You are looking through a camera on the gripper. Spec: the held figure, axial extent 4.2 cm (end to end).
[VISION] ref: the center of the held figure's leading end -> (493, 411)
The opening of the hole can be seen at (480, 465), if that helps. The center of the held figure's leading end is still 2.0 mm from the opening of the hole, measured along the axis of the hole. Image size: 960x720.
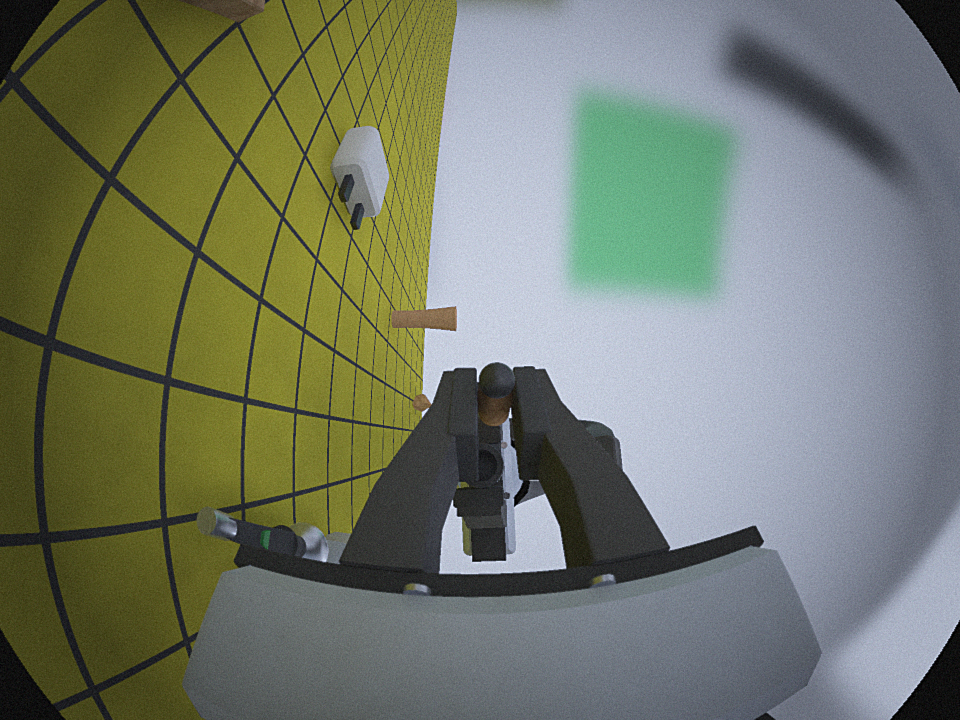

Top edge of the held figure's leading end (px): (493, 397)
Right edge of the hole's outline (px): (497, 465)
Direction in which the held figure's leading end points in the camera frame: [0.02, 0.42, 0.91]
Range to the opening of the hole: 14.2 cm
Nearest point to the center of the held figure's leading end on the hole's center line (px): (480, 465)
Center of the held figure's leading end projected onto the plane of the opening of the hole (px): (494, 412)
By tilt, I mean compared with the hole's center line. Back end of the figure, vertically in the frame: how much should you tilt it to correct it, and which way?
4°, down
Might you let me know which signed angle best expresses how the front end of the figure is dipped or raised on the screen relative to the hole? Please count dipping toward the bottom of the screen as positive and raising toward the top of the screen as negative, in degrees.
+4°
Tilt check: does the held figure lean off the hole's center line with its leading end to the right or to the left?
Left
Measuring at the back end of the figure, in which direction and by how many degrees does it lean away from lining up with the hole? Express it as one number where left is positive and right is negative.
-3°
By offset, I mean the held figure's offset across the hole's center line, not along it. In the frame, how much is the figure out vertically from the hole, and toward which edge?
22 mm, toward the top edge
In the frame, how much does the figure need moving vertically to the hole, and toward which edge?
22 mm, toward the bottom edge
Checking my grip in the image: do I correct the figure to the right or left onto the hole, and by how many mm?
Left, 6 mm
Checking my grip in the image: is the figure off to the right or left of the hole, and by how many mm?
Right, 6 mm
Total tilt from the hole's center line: 5 degrees
